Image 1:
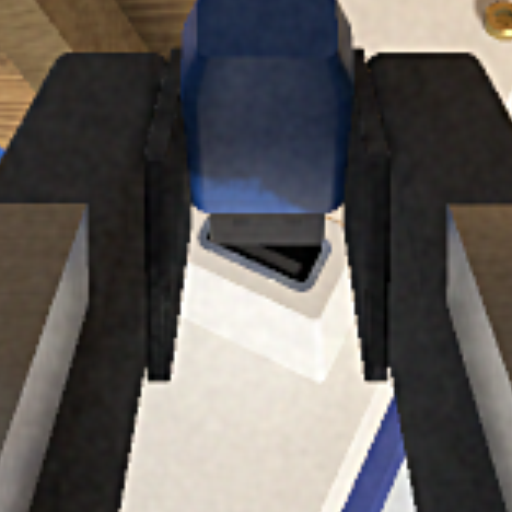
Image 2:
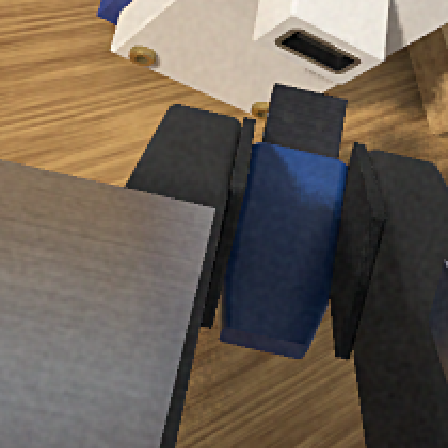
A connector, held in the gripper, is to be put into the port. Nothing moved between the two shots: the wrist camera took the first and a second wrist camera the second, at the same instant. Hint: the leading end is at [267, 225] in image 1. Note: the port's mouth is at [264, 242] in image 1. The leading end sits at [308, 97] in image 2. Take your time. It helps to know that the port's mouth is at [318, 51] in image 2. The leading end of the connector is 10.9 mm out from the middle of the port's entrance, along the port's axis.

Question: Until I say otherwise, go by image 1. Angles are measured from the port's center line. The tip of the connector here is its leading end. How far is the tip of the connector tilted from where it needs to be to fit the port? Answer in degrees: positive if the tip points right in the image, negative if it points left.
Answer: -2.6°

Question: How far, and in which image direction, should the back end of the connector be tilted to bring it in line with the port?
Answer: 2.6° to the left

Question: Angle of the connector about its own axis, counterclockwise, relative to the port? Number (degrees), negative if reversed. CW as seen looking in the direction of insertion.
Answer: +26.8

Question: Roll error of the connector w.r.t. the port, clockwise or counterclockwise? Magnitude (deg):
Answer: 26.8 degrees counterclockwise

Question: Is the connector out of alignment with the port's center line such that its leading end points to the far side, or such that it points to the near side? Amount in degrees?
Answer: 1.4 degrees to the far side

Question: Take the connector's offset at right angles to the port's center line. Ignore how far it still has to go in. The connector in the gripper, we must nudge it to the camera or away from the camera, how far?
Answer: Away from the camera, 3 mm.

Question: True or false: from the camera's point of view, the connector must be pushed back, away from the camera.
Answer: True
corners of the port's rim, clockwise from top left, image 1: [225, 202], [324, 245], [304, 285], [204, 239]
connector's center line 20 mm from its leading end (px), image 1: [267, 134]
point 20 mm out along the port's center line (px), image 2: [304, 157]
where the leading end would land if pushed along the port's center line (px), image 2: [316, 41]
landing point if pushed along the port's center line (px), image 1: [272, 268]
